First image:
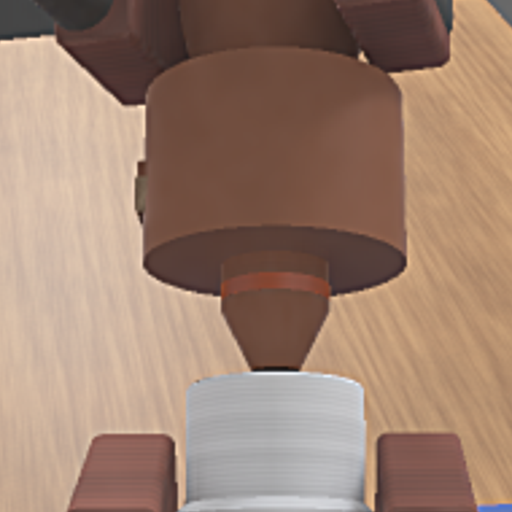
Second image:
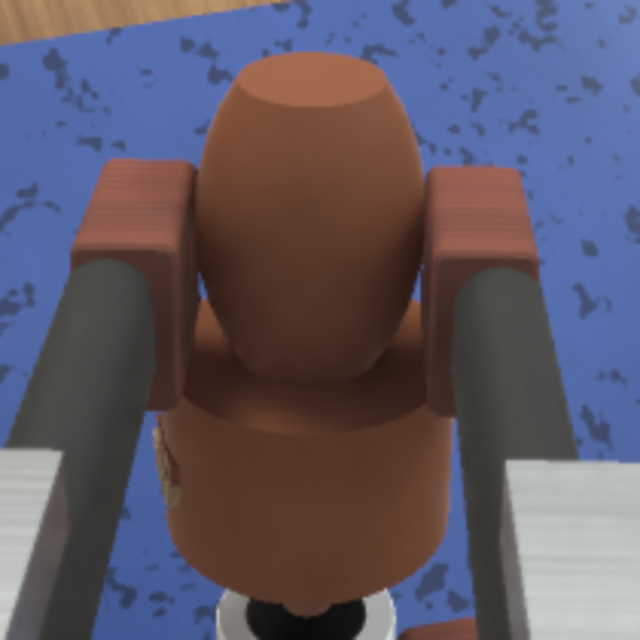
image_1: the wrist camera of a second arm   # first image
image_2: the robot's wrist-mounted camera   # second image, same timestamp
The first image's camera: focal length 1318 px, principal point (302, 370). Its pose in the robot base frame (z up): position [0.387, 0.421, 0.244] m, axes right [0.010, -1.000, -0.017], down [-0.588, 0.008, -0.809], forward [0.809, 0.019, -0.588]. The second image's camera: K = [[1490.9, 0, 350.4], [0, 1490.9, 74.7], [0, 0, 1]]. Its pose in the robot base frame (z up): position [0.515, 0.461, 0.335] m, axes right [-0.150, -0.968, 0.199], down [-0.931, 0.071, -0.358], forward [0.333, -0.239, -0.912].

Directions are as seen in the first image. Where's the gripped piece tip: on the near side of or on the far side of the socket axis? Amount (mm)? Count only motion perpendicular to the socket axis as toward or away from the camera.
0 mm
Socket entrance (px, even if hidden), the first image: (275, 388)
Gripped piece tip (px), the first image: (275, 371)
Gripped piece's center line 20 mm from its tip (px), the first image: (275, 214)
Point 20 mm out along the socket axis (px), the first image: (275, 230)
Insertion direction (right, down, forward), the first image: [0.01, 0.98, -0.20]
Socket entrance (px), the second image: (306, 612)
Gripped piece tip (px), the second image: (306, 599)
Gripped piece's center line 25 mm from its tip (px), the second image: (308, 422)
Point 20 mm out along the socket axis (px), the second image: (307, 473)
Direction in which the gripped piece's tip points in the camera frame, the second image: [-0.02, 0.93, 0.37]
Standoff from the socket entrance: 2 mm
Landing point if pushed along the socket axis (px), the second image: (306, 612)
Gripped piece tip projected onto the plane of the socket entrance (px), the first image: (275, 388)
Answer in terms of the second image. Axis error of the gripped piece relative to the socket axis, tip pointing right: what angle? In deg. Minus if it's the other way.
0.1
